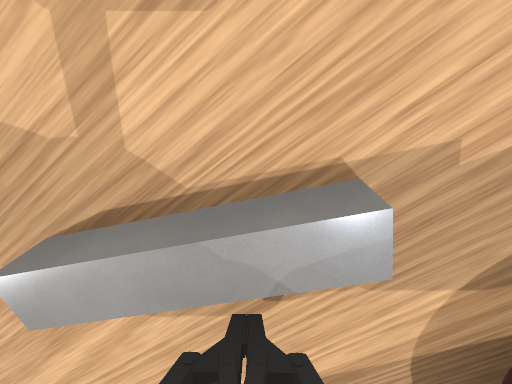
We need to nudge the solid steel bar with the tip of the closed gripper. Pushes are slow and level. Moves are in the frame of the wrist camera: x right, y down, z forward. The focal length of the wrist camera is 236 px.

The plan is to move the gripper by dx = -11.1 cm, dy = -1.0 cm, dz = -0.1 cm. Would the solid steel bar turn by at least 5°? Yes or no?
No
